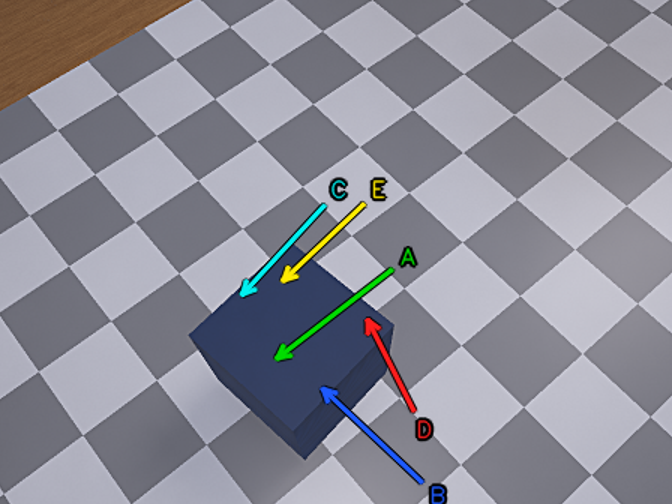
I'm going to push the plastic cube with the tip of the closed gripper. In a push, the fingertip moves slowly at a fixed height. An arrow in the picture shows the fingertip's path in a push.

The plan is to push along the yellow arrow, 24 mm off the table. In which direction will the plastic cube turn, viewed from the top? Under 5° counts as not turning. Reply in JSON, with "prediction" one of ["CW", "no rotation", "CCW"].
{"prediction": "CCW"}
